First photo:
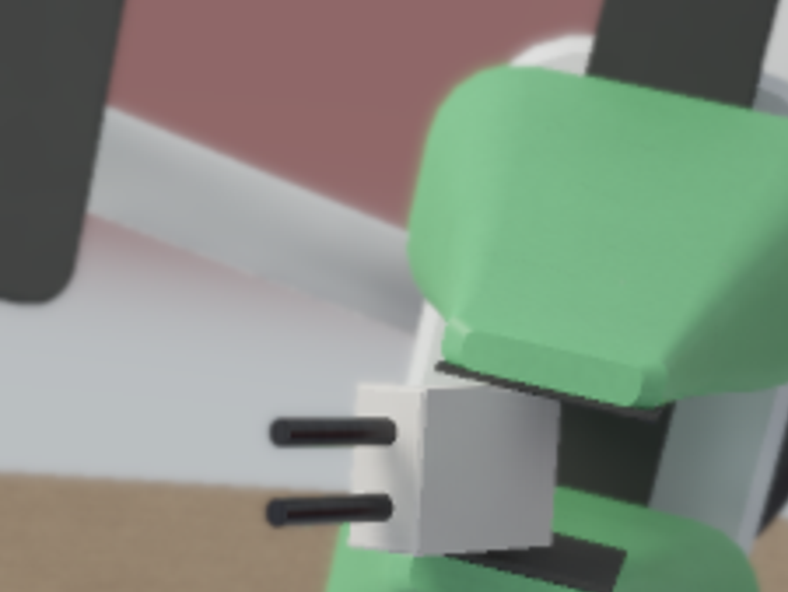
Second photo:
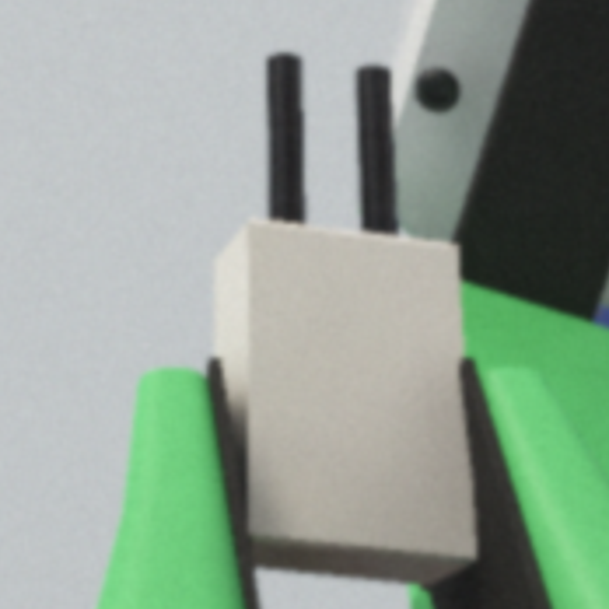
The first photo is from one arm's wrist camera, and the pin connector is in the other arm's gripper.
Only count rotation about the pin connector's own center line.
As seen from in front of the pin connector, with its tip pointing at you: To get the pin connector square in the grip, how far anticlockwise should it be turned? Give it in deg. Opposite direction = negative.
-9.5

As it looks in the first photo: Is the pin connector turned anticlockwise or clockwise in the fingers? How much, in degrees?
anticlockwise, 9.5°

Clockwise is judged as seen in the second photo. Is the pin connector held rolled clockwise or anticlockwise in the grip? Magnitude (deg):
clockwise, 9.5°
